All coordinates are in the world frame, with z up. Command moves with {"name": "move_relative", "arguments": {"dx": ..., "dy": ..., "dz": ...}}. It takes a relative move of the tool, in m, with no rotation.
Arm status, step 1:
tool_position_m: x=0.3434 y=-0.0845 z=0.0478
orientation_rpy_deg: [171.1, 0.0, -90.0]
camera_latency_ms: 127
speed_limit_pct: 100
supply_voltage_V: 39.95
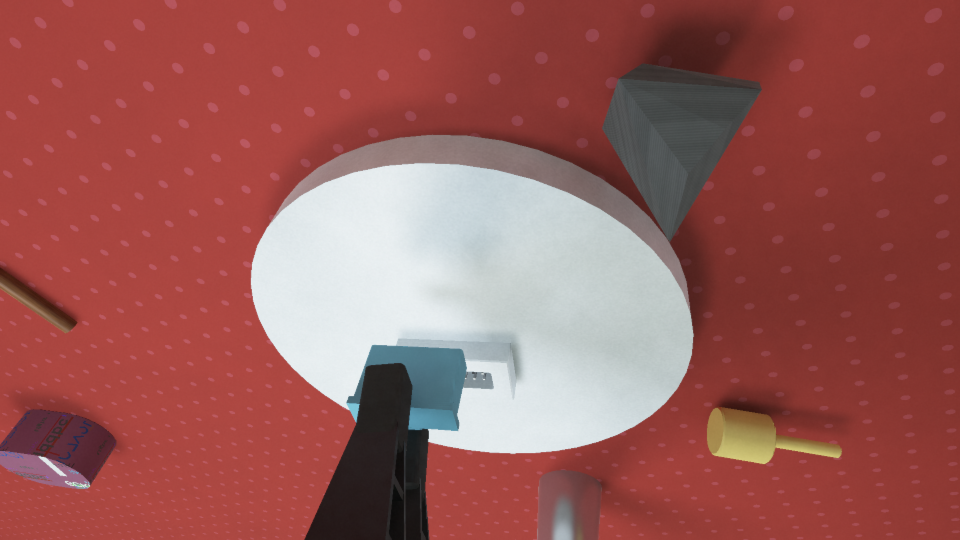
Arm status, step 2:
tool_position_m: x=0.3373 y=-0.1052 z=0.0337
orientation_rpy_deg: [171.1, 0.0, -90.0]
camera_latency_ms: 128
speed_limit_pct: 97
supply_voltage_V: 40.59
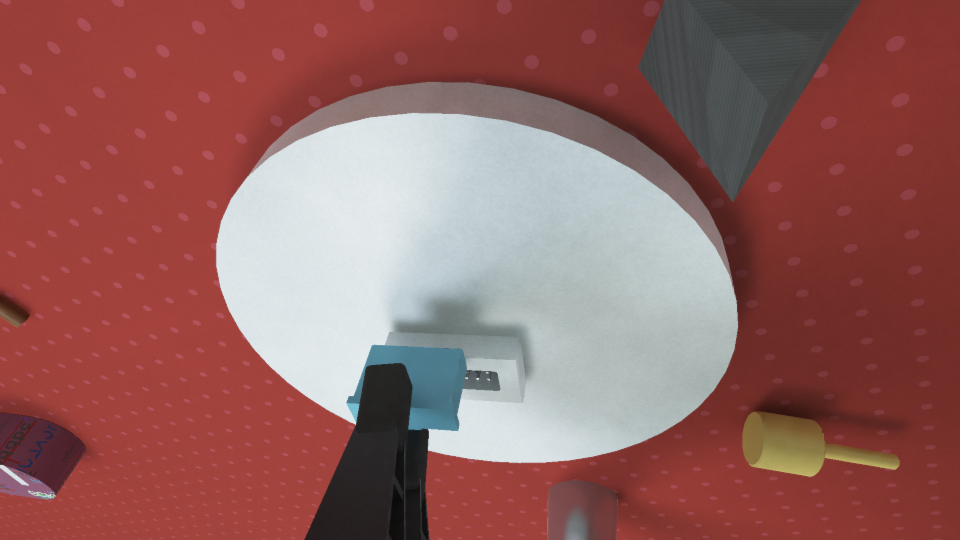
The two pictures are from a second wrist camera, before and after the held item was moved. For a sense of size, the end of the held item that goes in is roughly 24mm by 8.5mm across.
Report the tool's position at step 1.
x=0.3434 y=-0.0845 z=0.0478

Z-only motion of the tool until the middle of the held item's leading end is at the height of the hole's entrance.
{"name": "move_relative", "arguments": {"dx": 0.0000, "dy": 0.0000, "dz": -0.0013}}
